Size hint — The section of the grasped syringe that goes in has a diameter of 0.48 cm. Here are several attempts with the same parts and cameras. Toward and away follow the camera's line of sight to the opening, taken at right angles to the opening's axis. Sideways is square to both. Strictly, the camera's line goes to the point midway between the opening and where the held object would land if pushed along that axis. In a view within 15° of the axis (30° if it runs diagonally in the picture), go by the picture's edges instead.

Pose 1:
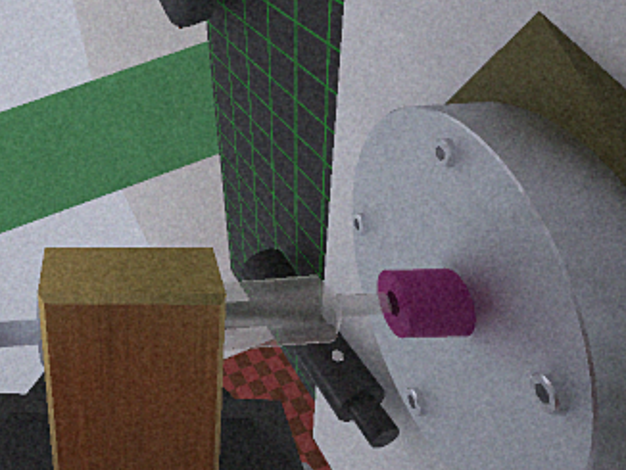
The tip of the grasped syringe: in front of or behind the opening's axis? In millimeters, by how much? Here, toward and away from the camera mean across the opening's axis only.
In front, 1 mm
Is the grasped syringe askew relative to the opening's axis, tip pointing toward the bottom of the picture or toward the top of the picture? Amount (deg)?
Up, 3 deg
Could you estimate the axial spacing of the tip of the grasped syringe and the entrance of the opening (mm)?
2 mm

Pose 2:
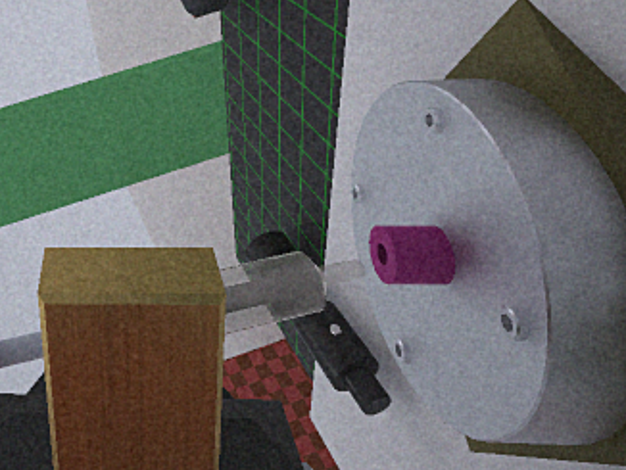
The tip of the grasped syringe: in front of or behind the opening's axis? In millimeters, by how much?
In front, 4 mm
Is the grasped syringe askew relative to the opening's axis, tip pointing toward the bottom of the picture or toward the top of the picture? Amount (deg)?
Up, 12 deg
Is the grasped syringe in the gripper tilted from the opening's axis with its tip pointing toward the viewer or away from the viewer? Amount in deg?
Away, 9 deg
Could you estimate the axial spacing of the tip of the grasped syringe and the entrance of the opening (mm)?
7 mm

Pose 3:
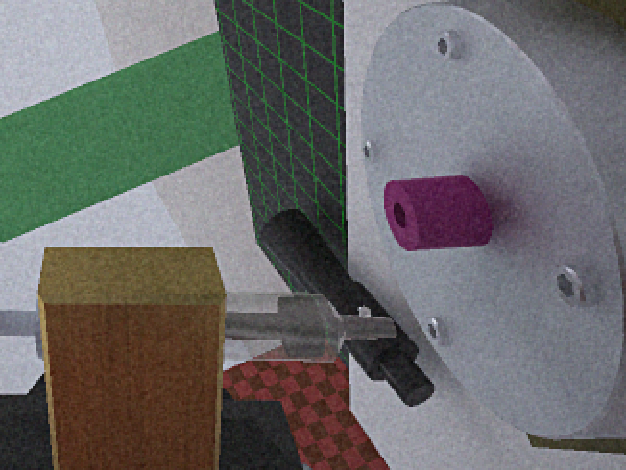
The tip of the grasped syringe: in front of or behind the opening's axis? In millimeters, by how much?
Behind, 17 mm
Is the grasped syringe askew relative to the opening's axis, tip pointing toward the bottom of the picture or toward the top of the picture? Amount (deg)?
Down, 4 deg
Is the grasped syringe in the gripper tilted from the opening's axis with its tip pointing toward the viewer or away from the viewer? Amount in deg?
Away, 4 deg
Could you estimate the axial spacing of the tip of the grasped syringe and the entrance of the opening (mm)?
1 mm

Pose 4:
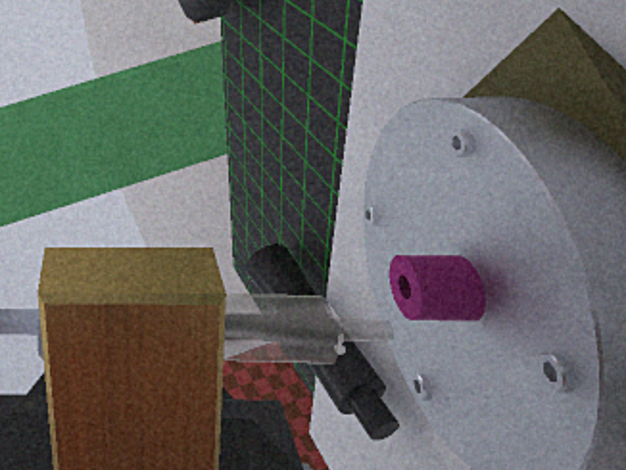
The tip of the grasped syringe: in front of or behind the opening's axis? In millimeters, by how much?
In front, 3 mm
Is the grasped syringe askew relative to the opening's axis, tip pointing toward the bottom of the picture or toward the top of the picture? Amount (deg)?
0 deg
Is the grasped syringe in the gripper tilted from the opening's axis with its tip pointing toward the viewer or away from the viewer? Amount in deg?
Away, 1 deg
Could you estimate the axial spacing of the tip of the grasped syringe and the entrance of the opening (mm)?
6 mm

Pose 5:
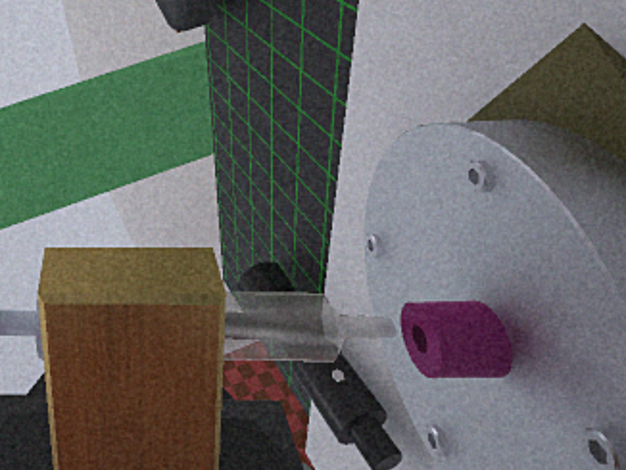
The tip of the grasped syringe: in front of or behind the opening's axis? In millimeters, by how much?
Behind, 7 mm
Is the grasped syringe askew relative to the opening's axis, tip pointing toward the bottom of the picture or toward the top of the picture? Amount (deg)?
Down, 2 deg
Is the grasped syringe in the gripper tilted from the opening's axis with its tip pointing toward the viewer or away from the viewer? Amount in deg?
Toward, 1 deg
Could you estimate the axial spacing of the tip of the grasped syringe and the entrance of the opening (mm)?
2 mm

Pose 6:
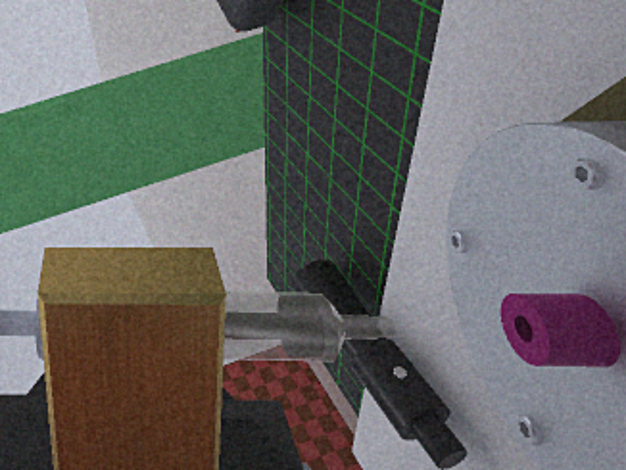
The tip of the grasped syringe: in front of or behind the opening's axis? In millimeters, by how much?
0 mm
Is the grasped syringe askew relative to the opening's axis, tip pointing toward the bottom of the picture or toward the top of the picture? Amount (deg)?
0 deg
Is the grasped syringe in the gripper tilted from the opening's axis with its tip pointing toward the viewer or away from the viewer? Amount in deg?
0 deg
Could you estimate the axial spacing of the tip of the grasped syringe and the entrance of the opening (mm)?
26 mm

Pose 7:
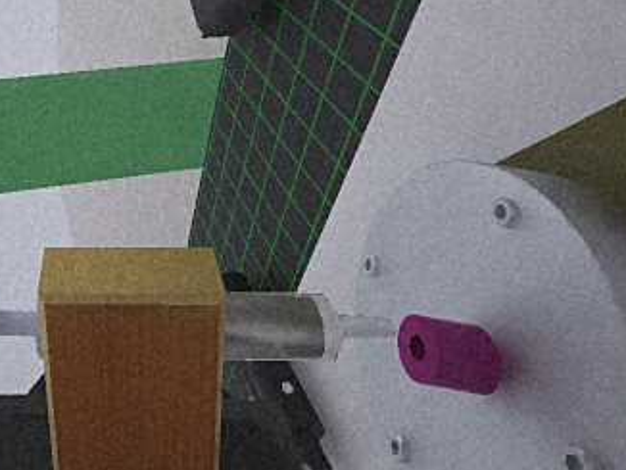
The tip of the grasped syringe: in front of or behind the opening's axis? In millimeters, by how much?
In front, 3 mm
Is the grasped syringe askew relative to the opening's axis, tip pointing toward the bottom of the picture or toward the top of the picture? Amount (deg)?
Up, 9 deg
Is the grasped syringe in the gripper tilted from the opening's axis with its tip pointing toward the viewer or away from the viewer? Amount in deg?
Toward, 8 deg
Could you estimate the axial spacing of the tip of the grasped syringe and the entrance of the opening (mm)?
8 mm

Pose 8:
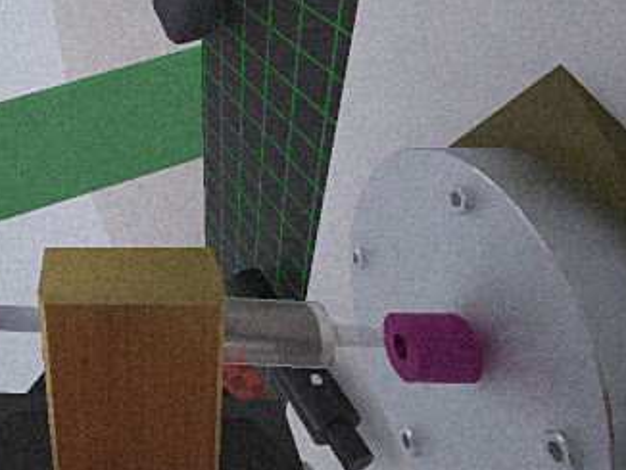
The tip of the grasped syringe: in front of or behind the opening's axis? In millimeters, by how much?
Behind, 1 mm
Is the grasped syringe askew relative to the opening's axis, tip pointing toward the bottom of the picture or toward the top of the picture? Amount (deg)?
Down, 2 deg
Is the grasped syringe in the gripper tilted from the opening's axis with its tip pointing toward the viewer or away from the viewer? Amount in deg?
Away, 2 deg
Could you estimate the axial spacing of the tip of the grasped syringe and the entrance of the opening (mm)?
3 mm
